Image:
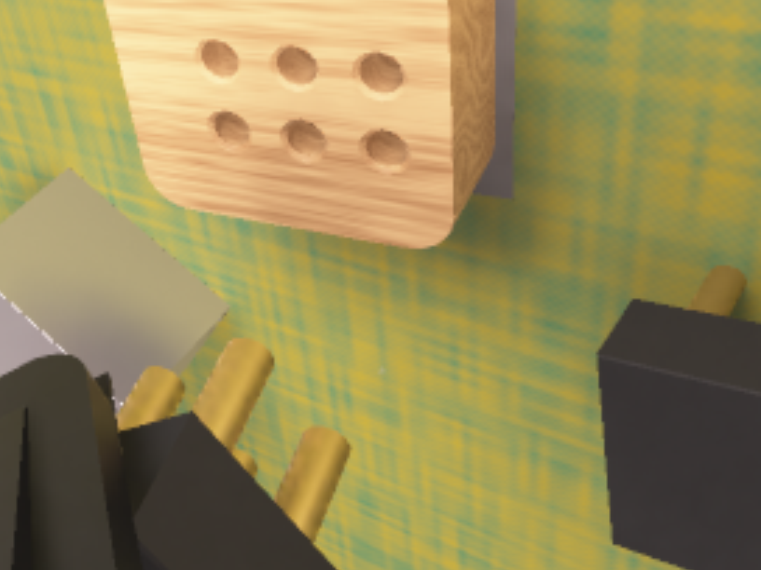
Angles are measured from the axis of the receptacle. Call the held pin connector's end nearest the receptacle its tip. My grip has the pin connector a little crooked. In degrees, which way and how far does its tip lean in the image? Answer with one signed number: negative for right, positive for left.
4°
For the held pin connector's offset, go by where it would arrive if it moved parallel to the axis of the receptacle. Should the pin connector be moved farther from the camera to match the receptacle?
Yes
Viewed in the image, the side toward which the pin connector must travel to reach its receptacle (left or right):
Left
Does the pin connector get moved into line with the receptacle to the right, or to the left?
left
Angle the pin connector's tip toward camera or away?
toward
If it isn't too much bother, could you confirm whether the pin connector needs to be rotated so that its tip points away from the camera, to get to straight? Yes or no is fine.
No
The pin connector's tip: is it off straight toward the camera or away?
Away, by 3°.
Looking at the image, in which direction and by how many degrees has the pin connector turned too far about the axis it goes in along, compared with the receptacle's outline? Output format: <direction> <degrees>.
counterclockwise 32
